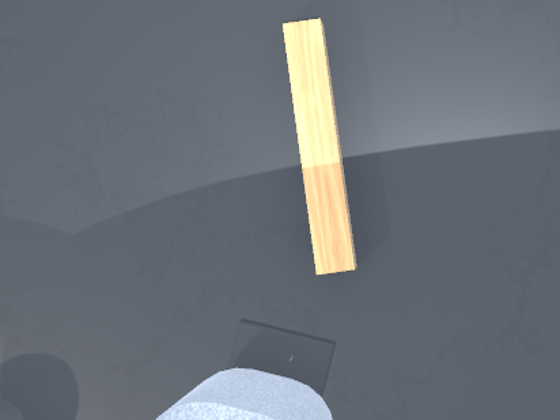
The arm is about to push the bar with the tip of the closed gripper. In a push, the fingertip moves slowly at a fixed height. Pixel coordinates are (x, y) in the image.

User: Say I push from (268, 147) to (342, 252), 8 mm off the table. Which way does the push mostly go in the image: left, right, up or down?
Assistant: down

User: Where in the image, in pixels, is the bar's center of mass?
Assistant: (320, 146)

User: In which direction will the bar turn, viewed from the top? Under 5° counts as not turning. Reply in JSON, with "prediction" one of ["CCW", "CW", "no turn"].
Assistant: {"prediction": "CCW"}
